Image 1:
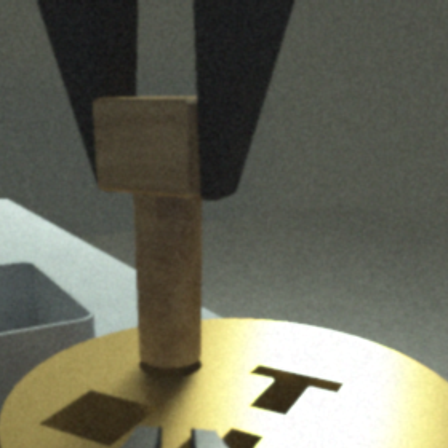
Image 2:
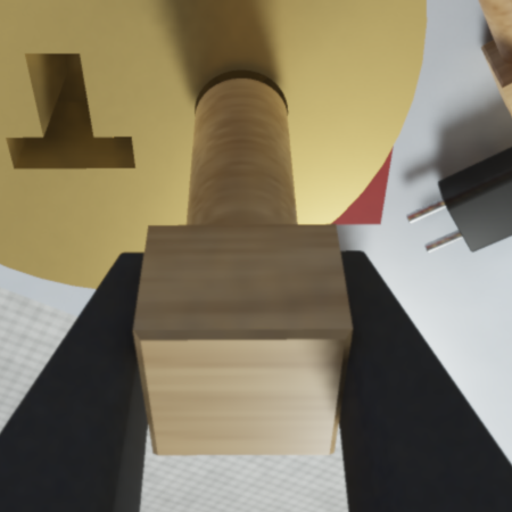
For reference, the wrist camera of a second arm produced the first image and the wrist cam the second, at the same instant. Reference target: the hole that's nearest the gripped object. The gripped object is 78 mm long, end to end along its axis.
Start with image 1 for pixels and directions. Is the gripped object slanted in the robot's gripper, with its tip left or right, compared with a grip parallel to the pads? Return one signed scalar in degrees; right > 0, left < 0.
0

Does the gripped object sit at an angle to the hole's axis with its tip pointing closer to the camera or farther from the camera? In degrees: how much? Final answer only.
0°
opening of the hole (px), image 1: (170, 364)
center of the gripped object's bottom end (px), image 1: (170, 354)
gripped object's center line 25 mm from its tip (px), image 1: (169, 282)
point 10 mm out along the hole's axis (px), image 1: (170, 336)
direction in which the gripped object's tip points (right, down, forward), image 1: [0.01, 0.90, 0.44]
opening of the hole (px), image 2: (241, 113)
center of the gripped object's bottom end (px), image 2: (241, 121)
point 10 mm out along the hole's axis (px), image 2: (241, 137)
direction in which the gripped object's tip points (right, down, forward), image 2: [0.00, -0.69, 0.73]
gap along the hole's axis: 3.6 mm
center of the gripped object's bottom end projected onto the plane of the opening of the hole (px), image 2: (241, 112)
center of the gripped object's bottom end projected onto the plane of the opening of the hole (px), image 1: (170, 364)

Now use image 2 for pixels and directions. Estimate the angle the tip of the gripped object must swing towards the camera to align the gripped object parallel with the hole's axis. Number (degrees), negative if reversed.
0

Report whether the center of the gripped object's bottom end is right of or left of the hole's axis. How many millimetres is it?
0.0 mm
